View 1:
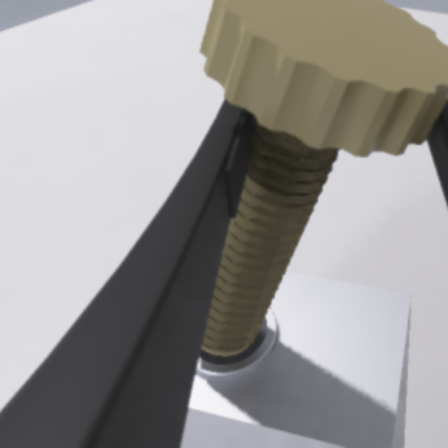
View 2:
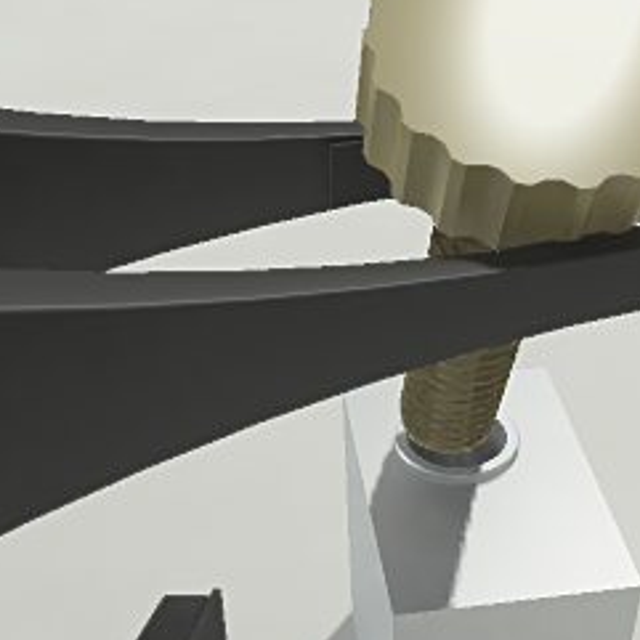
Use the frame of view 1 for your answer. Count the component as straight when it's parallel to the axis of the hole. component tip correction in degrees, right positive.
20
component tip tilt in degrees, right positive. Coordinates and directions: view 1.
-20
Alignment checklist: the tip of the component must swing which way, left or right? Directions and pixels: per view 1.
right
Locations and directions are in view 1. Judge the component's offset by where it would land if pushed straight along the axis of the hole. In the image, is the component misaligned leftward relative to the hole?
Yes
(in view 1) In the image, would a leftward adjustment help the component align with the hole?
No
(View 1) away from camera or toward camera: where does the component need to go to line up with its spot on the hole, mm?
away from camera, 1.7 mm
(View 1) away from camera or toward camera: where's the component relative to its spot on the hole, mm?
toward camera, 1.7 mm
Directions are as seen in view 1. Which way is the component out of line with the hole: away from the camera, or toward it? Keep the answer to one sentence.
It is out of line toward the camera.
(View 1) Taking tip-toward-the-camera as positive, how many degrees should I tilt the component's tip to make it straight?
8 degrees
